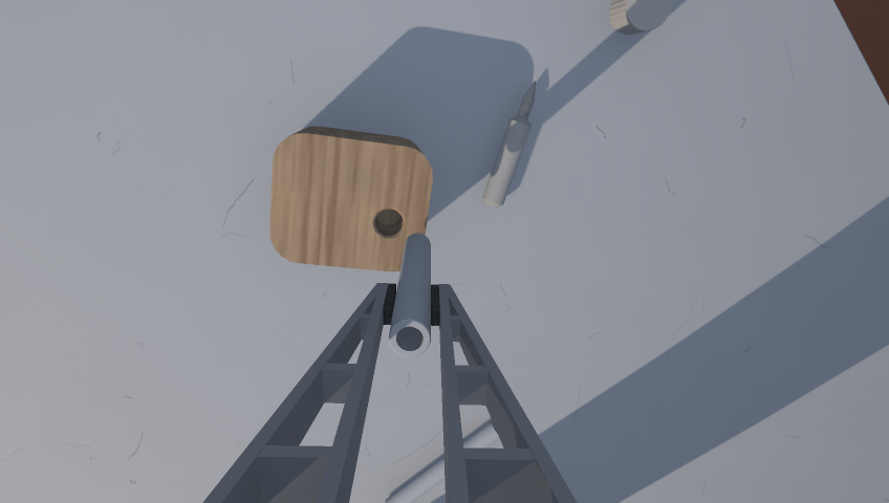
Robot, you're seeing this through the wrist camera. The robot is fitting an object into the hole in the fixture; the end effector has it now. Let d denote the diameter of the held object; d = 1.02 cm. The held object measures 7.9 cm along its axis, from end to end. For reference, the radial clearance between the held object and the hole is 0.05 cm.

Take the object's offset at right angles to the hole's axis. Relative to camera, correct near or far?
Near

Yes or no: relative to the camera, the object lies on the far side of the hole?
Yes

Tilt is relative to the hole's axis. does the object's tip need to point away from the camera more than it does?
no

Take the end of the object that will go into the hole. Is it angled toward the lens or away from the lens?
Away from the lens

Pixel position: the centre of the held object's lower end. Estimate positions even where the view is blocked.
(417,245)

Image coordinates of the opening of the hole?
(389,223)

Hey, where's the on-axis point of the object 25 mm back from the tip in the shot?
(415,266)

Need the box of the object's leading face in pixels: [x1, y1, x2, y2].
[404, 233, 430, 257]

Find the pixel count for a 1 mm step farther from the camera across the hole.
2.4

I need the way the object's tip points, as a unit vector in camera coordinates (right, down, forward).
[-0.01, -0.30, 0.95]

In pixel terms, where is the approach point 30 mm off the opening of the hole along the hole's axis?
(391,245)

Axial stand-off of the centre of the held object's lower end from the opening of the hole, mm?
Hard to tell from nearly end-on: about 4 to 25 mm. A look from the side would settle it.

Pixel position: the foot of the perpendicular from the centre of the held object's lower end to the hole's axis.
(389,227)

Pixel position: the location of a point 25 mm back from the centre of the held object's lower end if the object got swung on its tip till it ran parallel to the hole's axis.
(423,266)

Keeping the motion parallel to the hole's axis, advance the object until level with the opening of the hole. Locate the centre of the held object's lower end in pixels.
(416,240)
